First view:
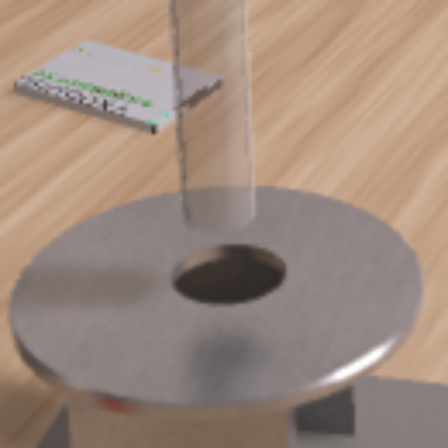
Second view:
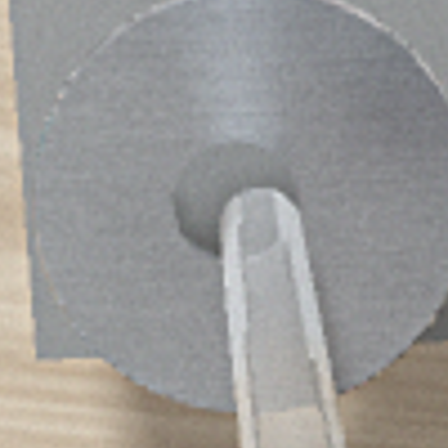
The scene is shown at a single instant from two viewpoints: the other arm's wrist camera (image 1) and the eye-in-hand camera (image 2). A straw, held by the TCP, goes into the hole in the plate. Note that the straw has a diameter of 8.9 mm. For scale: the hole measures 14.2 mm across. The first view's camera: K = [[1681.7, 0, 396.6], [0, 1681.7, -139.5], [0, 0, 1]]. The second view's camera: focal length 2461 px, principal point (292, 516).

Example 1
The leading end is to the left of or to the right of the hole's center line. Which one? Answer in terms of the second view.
Right
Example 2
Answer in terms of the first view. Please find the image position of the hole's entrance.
(228, 273)
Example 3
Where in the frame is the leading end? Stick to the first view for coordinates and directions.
(218, 214)
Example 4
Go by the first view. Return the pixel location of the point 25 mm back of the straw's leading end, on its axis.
(208, 20)
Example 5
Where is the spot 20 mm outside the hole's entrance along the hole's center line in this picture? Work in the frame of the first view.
(221, 125)
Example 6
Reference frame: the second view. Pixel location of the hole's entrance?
(235, 203)
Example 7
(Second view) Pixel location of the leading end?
(260, 227)
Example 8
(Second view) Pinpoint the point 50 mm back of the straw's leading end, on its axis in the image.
(283, 386)
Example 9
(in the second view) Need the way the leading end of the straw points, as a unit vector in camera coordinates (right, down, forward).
[-0.06, -0.40, 0.92]
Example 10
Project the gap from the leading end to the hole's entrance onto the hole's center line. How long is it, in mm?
9 mm
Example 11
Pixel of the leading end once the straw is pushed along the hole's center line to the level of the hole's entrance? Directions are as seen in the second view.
(256, 203)
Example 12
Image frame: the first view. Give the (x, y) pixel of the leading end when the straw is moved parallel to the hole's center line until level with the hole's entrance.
(221, 283)
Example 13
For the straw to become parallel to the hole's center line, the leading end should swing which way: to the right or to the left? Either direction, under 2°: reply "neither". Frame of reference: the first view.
neither
